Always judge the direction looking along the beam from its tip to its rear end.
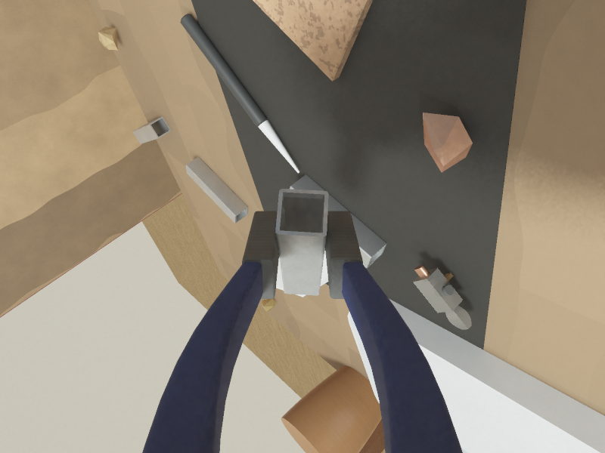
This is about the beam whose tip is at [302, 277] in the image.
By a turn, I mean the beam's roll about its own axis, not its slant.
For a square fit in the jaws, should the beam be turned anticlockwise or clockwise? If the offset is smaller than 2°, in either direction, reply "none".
Clockwise

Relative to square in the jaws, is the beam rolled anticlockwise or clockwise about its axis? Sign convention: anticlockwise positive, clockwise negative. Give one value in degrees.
4
